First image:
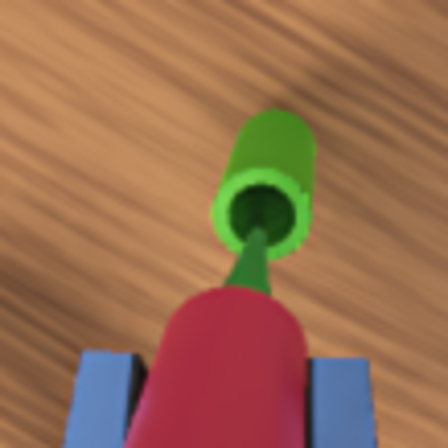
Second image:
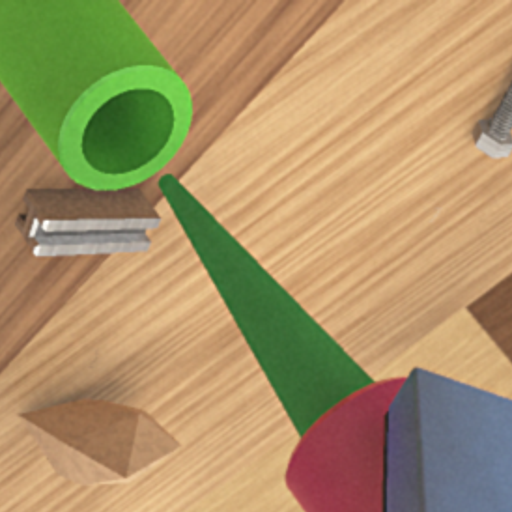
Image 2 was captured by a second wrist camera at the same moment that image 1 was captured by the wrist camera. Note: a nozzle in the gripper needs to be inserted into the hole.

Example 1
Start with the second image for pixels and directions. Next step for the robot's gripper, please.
It's lined up and straight, so push it straight in.
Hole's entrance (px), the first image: (261, 216)
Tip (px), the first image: (257, 233)
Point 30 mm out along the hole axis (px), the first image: (247, 284)
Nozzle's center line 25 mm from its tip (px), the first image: (245, 295)
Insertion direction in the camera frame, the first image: [0.00, -0.25, 0.97]
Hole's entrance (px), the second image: (129, 132)
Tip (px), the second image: (166, 180)
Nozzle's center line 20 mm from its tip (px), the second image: (252, 295)
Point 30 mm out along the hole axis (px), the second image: (256, 301)
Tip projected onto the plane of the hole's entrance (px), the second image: (129, 132)
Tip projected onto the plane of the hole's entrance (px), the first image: (261, 215)
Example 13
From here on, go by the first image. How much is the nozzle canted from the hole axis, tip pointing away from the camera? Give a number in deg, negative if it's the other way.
0
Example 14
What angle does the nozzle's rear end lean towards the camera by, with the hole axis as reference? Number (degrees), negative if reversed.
0
